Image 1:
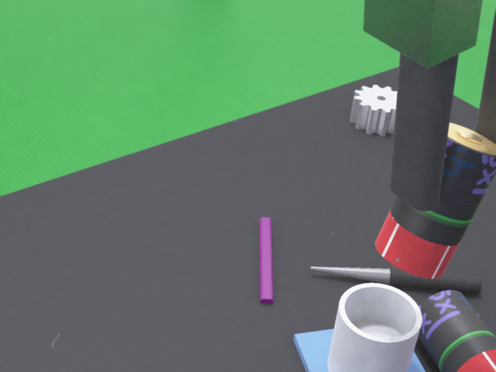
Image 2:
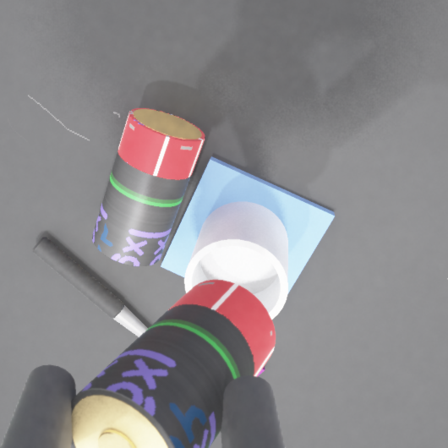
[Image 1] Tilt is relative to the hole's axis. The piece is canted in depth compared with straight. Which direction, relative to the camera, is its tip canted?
Toward the camera
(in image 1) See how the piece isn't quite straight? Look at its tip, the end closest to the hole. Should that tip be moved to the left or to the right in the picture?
Right
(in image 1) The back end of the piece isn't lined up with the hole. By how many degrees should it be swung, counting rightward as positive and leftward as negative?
-11°
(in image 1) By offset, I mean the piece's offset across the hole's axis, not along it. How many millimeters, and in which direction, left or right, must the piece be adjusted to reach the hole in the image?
6.7 mm, left
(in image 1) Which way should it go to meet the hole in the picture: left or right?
Left
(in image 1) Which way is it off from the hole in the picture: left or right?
Right
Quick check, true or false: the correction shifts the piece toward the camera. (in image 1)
False
